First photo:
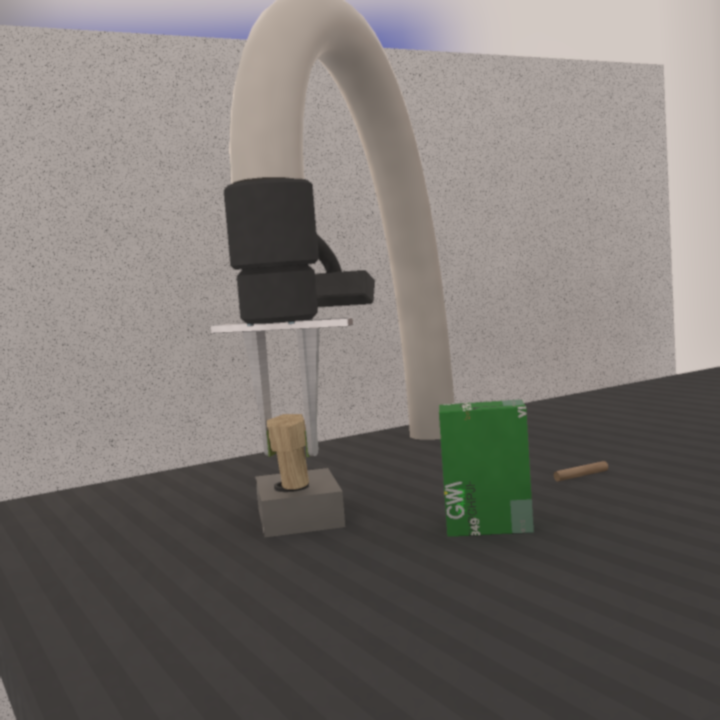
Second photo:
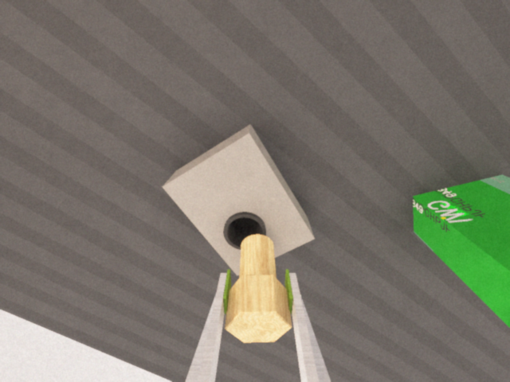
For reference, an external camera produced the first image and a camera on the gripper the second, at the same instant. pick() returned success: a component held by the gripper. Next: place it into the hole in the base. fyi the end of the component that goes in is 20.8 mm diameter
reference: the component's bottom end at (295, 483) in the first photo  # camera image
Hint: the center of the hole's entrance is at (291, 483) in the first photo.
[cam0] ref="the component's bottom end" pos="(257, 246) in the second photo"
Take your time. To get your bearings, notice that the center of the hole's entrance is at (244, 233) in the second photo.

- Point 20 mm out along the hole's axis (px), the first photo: (289, 458)
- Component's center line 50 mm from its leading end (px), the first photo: (285, 422)
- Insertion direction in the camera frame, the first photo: [0.08, 0.99, 0.11]
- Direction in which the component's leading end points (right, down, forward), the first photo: [0.13, 0.96, 0.27]
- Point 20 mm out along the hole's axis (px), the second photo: (243, 253)
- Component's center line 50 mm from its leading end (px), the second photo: (258, 324)
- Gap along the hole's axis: 2.6 mm
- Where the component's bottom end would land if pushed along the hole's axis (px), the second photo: (257, 243)
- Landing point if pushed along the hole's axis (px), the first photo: (296, 486)

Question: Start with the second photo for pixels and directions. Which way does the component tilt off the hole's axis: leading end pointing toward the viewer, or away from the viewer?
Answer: Toward

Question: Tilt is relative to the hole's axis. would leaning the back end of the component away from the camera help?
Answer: no

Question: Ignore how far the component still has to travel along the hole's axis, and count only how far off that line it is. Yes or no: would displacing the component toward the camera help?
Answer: Yes

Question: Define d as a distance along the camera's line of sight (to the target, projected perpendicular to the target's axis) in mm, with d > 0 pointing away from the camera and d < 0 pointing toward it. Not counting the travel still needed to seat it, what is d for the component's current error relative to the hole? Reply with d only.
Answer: 8.0

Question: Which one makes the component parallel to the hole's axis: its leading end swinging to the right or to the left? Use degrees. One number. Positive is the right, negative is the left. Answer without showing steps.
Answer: 1
